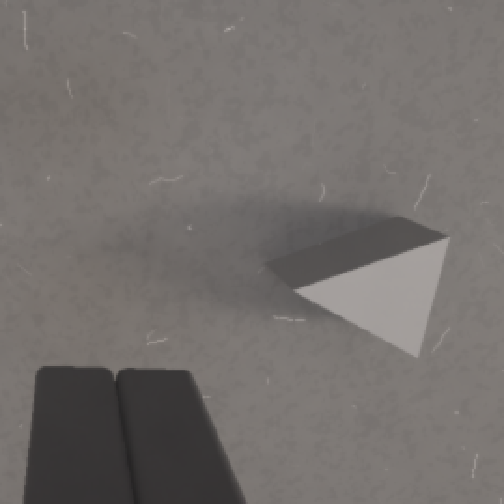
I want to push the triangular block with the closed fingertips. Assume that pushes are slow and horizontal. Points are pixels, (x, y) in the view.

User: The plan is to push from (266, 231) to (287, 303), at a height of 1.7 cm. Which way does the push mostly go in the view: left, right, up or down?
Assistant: down

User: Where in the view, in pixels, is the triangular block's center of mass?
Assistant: (364, 281)

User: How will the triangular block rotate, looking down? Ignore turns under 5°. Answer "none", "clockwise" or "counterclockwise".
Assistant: counterclockwise
